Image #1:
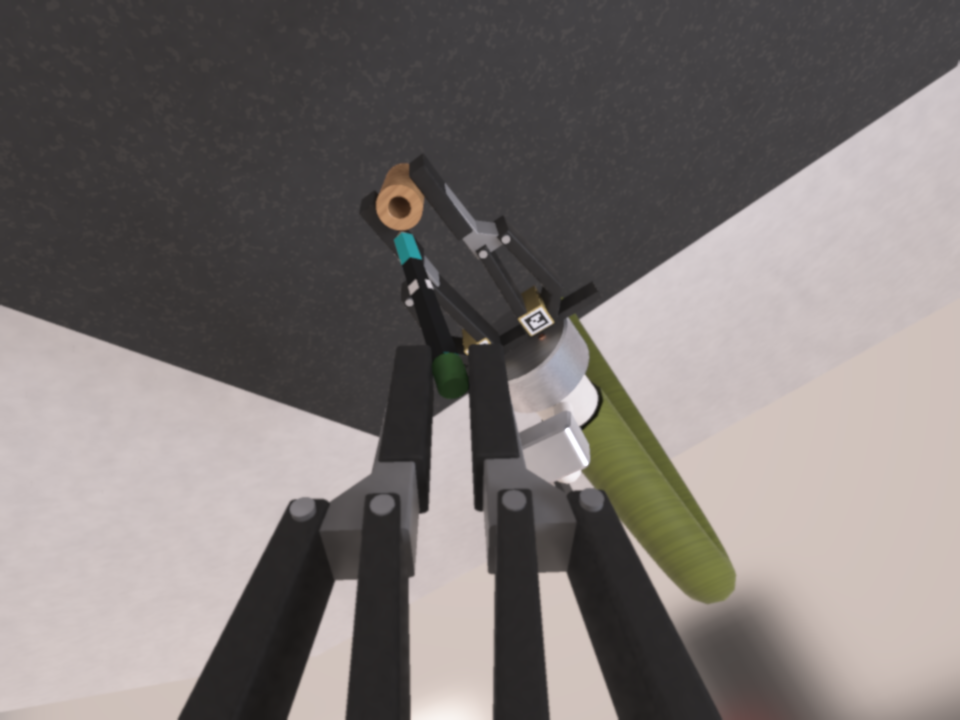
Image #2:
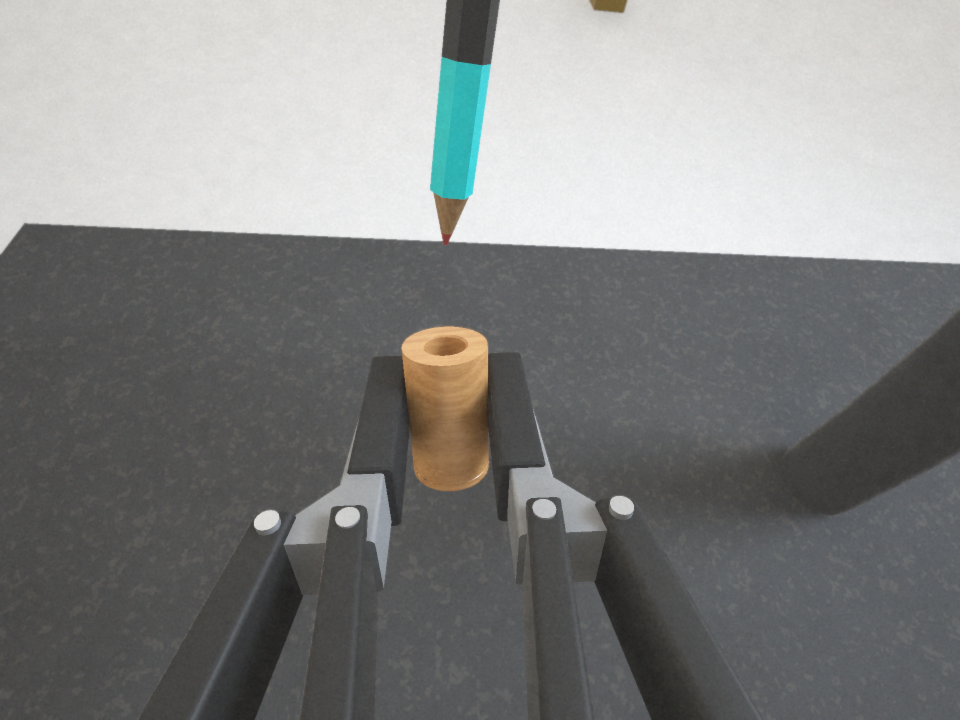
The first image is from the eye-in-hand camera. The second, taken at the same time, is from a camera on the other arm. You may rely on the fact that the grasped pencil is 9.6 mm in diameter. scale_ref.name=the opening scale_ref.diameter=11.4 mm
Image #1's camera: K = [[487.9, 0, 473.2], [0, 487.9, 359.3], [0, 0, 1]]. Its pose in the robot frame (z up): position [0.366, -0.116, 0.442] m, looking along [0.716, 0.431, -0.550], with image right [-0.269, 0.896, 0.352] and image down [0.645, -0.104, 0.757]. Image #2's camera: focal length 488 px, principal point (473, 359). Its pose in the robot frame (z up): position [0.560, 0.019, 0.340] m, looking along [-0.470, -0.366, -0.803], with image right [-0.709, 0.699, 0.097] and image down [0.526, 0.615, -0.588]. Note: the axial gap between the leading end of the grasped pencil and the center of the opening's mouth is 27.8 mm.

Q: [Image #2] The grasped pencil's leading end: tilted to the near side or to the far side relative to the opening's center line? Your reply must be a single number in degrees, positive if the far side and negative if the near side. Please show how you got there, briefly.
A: If it were straight, the grasped pencil would be seen about 75° from end-on
It's seen about 66° from end-on
Its rear end leans 75 - 66 = 9° to the near side, so its leading end points to the far side
Answer: +9
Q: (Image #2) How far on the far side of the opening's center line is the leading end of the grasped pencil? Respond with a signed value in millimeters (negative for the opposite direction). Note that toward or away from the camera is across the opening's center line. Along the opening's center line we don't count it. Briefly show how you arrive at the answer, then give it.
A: Image #2: leading end at (445, 244), opening at (444, 344)
Image #1: leading end at (400, 231), opening at (399, 208)
Let g be the gap along the axis, d the offset away from image #2's camera, and s the offset to the right in image #2
s ≈ 1.5 mm
In image #2 it looks 23.5 mm out along the axis: 0.89 g + 0.45 d = 23.5
In image #1 it looks 3.3 mm across the axis (right is positive): -0.82 d + 0.58 s = 3.3
Solving: g = 27.9 mm, d = -3.0 mm
Answer: -3.0
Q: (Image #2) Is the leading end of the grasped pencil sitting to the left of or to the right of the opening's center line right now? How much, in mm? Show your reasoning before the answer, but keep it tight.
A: Leading end at (445, 244), opening at (444, 344)
Gap along the axis ≈ 27.8 mm
Pushed straight in, it lands at (450, 349)
Its miss has a component of 5.5 px right
Scale that way ≈ 3.78 px/mm
Offset = 5.5 / 3.78 = 1.5 mm
Answer: right, 1.5 mm
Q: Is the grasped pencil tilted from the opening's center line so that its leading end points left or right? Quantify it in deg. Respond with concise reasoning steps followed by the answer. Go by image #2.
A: Leading end at (445, 244)
30 mm back along its center line: (461, 103)
If it were straight, that would be at (438, 99)
The difference has a component of 22.6 px right
At about 4.97 px/mm, that's 22.6 / 4.97 = 4.5 mm
Its rear end leans asin(4.5 / 30) = 9° that way, so its leading end points left
Answer: left, 9°
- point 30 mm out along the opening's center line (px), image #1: (393, 229)
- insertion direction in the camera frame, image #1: [-0.04, -0.58, 0.81]
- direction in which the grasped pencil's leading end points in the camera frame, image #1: [-0.25, -0.59, 0.77]
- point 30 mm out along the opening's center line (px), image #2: (438, 232)
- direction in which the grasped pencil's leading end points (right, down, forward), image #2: [-0.14, 0.79, 0.59]
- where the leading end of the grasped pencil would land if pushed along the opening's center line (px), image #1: (405, 211)
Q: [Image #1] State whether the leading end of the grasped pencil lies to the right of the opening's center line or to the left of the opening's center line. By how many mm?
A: right, 3.2 mm
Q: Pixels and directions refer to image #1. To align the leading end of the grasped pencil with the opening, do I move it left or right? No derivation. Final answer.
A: left
